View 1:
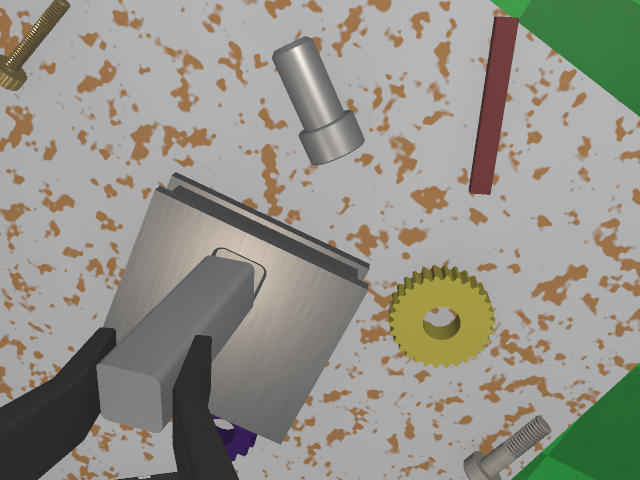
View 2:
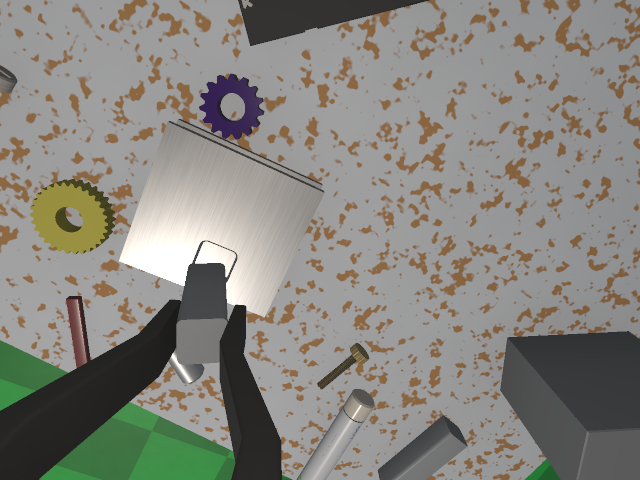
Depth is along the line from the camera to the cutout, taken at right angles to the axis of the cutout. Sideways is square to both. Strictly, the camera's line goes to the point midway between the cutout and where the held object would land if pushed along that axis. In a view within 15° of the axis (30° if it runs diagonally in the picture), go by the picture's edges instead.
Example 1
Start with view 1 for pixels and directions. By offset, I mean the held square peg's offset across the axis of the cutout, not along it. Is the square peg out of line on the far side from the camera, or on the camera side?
On the camera side, 4.7 mm.
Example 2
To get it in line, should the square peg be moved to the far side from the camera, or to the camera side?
To the far side from the camera, 4.7 mm.
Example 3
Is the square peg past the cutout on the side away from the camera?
No
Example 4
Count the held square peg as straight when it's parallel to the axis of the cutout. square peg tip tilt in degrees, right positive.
7.6
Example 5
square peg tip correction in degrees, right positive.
-7.6
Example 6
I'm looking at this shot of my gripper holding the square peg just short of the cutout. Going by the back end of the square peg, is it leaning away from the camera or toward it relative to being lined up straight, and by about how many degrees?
Away from the camera, 7.6°
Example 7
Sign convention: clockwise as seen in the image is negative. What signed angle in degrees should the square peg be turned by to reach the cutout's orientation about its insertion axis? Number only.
-20.9
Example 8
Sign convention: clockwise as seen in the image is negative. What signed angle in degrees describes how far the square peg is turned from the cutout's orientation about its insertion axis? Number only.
20.9
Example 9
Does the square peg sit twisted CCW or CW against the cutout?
It sits twisted 20.9° CCW.
